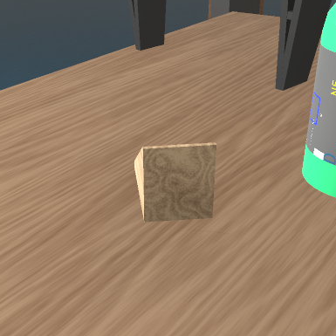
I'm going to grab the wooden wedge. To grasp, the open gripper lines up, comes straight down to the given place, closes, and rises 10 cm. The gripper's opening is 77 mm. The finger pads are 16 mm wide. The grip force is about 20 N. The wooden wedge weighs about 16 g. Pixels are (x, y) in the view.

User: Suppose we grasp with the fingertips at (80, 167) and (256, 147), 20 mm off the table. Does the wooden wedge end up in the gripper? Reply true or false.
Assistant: true
